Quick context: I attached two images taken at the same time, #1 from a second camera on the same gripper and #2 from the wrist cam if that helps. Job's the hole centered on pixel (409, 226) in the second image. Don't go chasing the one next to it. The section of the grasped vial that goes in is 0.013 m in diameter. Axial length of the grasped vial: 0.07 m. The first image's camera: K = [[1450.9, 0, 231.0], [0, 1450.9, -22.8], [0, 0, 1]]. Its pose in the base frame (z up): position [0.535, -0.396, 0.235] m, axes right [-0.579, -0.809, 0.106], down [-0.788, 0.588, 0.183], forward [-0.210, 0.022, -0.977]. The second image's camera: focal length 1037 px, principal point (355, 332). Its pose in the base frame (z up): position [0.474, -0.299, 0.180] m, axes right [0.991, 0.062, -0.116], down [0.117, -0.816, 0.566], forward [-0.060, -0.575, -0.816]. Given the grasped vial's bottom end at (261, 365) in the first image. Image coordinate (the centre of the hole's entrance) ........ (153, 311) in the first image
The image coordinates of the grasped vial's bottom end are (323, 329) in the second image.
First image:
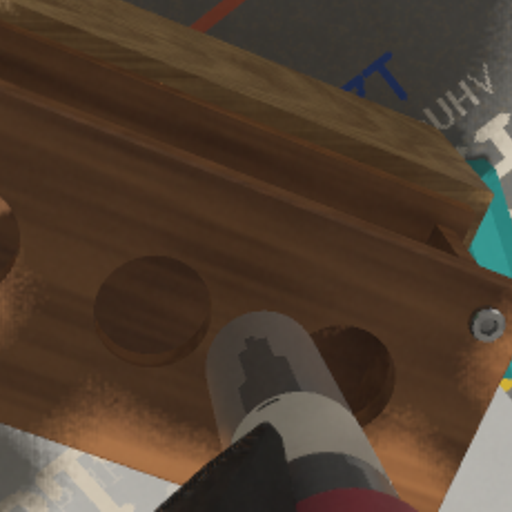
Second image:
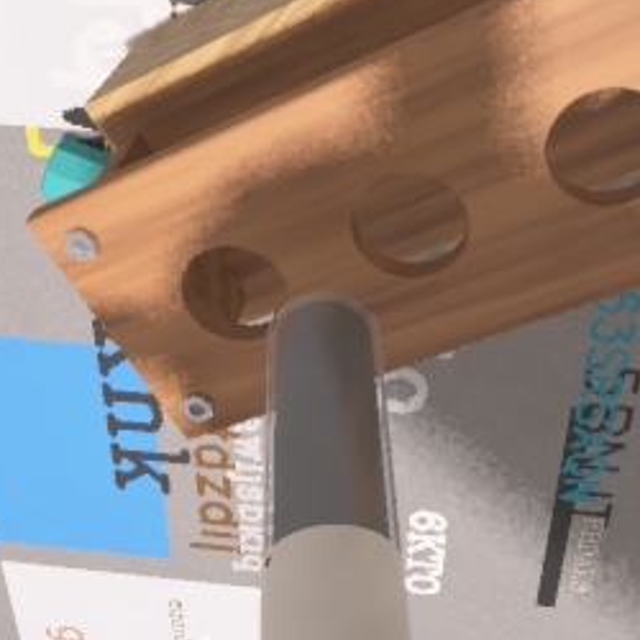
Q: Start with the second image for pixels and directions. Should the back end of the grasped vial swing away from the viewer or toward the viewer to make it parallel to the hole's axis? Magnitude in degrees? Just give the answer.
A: toward, 4°

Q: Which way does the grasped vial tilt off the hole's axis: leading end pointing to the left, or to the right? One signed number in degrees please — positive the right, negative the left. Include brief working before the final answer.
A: Leading end at (323, 329)
30 mm back along its center line: (331, 532)
If it were straight, that would be at (278, 510)
The difference has a component of 56.5 px to the right
At about 10.6 px/mm, that's 56.5 / 10.6 = 5.3 mm
Its back end leans asin(5.3 / 30) = 10° that way, so its leading end points to the left
Answer: -10

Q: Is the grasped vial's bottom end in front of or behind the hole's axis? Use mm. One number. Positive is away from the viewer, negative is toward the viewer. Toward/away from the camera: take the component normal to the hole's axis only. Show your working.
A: The second image: leading end at (323, 329), hole at (409, 226)
The first image: leading end at (261, 365), hole at (153, 311)
Let g be the gap along the axis, d the offset away from the second image's camera, and s the offset to the right in the second image
s ≈ -7.6 mm
In the second image it looks 13.3 mm out along the axis: 0.49 g + 0.87 d + 0.05 s = 13.3
In the first image it looks 7.7 mm out along the axis: 0.4 g - 0.36 d - 0.84 s = 7.7
Solving: g = 11.6 mm, d = 9.2 mm
Answer: +9.2
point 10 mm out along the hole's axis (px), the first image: (157, 347)
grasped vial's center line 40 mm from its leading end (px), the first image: (306, 485)
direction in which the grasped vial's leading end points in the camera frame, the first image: [-0.08, 0.01, 1.00]
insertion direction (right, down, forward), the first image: [-0.11, -0.18, 0.98]
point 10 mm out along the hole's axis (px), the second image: (403, 269)
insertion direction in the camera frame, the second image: [0.12, -0.57, 0.82]
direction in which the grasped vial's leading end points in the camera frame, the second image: [-0.05, -0.65, 0.76]
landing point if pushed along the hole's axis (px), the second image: (336, 277)
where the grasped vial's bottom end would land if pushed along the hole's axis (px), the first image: (249, 323)

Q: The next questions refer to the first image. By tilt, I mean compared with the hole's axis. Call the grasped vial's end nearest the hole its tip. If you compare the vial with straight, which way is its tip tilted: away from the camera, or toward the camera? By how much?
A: Away from the camera, 11 degrees

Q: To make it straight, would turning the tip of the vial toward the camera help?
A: Yes
